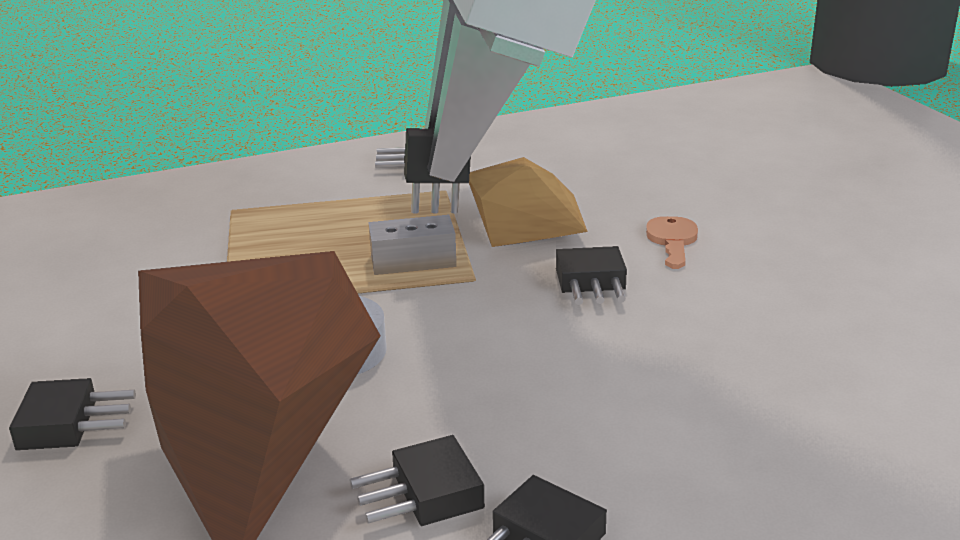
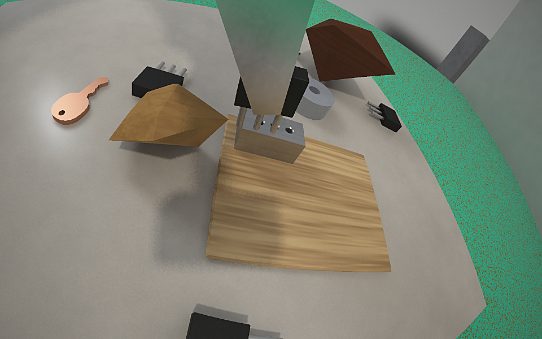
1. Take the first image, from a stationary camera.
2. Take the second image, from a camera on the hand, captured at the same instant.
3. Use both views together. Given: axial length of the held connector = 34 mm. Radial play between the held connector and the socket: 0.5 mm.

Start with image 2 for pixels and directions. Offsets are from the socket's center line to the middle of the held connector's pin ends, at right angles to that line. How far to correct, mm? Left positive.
-8 mm
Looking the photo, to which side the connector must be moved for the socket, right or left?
Right
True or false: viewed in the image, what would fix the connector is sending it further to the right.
True
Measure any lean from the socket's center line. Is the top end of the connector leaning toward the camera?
Yes
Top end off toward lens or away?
toward
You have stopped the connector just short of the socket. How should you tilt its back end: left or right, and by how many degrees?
Right, 5°
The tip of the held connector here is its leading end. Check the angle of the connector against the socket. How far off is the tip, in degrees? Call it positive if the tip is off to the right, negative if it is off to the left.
+5°
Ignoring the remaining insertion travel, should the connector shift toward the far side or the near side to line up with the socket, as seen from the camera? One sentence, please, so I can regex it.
It should shift toward the far side.
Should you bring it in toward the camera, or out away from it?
Out away from it
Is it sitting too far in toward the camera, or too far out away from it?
Too far in toward the camera
